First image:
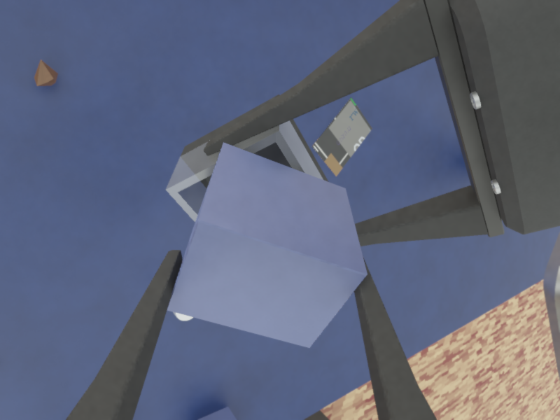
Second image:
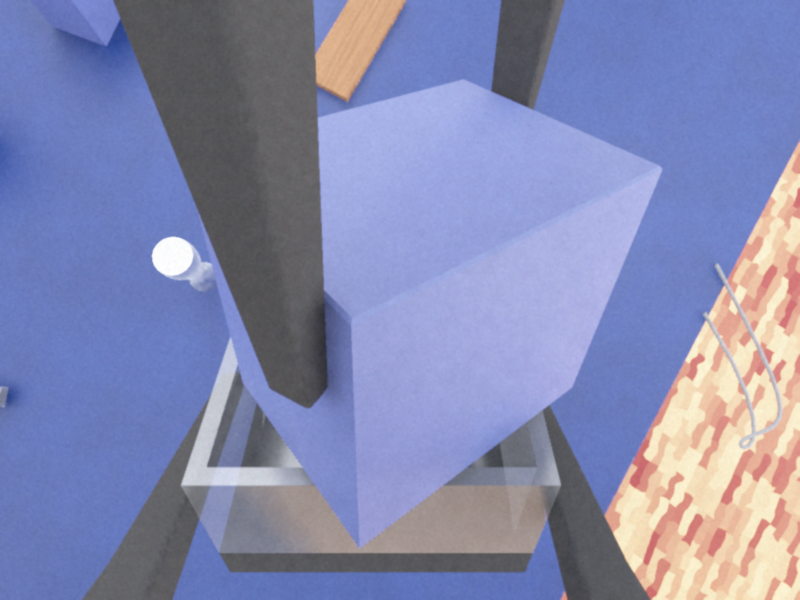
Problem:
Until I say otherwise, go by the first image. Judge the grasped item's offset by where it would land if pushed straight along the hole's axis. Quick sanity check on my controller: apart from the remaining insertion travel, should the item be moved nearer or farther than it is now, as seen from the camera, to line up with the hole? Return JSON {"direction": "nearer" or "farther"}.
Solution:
{"direction": "farther"}

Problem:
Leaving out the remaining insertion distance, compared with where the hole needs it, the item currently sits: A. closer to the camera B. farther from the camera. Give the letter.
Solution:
A

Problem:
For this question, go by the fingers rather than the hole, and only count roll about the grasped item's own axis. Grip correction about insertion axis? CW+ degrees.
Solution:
-22°

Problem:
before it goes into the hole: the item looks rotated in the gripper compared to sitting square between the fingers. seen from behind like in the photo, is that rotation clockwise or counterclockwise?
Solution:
clockwise

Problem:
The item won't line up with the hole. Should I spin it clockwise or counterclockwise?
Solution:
Spin it 38° clockwise.

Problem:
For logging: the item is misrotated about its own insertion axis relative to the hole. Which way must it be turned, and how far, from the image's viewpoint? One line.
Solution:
clockwise 38 degrees

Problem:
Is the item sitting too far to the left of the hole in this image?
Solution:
No

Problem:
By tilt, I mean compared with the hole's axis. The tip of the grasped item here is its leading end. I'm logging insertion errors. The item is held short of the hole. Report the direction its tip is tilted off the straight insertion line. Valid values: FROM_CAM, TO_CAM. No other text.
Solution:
FROM_CAM

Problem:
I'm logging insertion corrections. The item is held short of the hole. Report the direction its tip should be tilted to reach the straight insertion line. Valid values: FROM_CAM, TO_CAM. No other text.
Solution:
TO_CAM
